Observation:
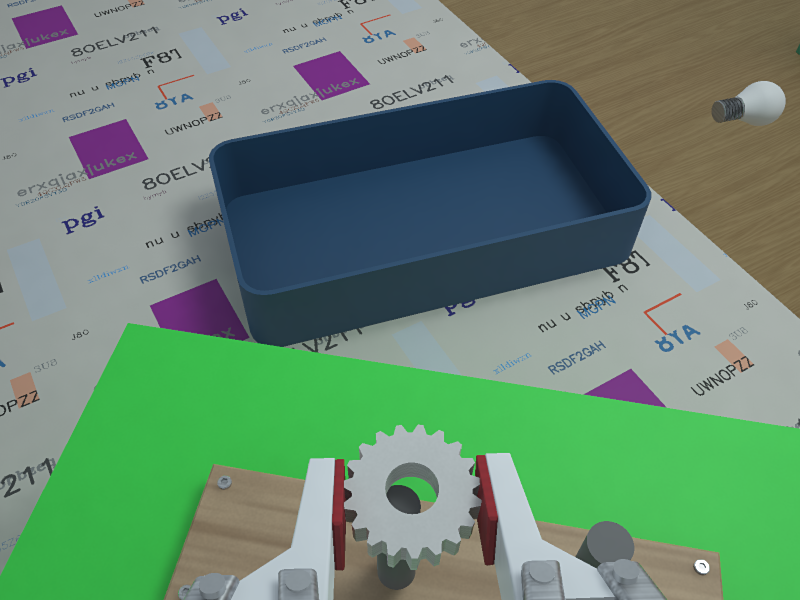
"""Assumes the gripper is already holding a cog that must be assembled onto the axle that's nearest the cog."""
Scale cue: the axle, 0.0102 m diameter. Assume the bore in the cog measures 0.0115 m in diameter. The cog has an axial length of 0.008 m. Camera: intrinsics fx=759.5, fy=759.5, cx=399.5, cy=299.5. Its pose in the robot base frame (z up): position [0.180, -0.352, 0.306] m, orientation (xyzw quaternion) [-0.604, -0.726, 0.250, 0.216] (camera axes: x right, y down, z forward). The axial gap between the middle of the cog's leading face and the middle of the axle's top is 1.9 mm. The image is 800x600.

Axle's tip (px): [398, 506]
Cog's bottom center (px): [411, 501]
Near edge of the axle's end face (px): [397, 528]
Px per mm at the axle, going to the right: 4.5
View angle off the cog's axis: 21°
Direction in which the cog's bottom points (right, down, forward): [-0.01, 0.58, 0.81]
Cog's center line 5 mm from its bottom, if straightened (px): [411, 491]
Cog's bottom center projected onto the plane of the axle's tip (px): [411, 504]
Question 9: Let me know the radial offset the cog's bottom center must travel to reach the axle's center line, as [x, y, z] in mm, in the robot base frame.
[0.8, -2.8, 0.0]
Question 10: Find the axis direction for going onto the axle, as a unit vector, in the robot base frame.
[0.00, 0.00, -1.00]
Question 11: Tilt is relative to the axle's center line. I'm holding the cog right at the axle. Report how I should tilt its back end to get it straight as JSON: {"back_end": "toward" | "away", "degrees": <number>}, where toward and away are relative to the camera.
{"back_end": "away", "degrees": 3}
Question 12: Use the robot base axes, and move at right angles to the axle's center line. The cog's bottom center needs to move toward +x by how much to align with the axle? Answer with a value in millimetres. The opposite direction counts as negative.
+0.8
